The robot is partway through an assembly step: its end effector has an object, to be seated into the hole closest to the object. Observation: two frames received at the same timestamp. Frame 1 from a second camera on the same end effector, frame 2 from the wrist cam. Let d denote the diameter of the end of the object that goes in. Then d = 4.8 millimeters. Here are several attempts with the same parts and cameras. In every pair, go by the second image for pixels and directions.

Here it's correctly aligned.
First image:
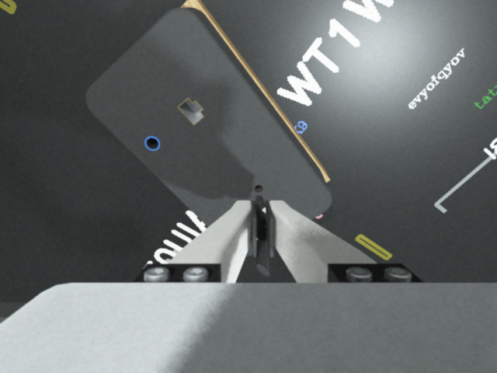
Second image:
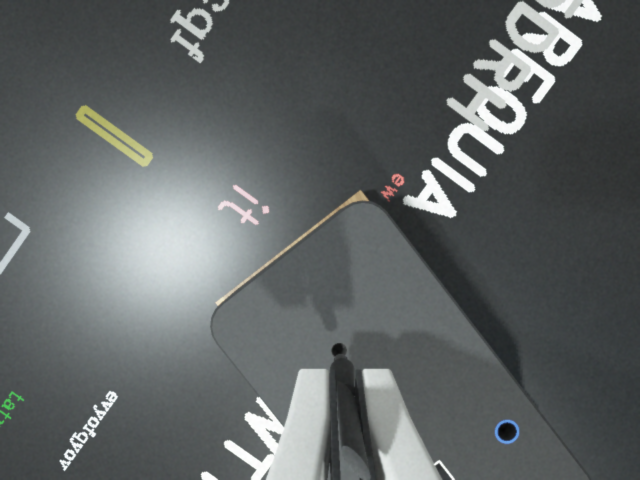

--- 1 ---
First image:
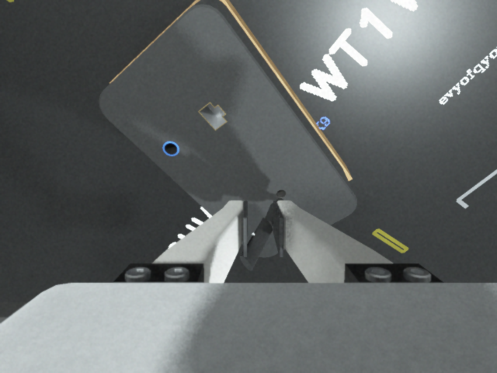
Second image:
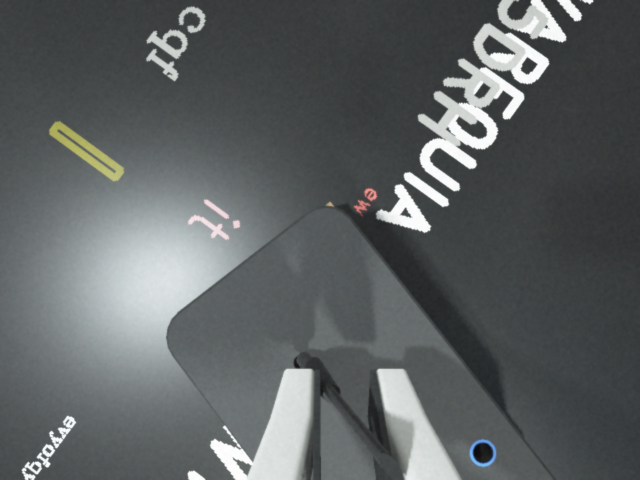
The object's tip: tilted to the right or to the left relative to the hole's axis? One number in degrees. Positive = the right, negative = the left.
-19

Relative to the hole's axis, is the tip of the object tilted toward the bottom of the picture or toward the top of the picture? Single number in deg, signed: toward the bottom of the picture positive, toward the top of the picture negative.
-8

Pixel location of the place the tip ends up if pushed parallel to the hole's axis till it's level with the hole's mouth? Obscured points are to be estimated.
[304, 355]

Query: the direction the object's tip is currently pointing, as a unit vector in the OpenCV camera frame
[-0.33, -0.10, 0.94]
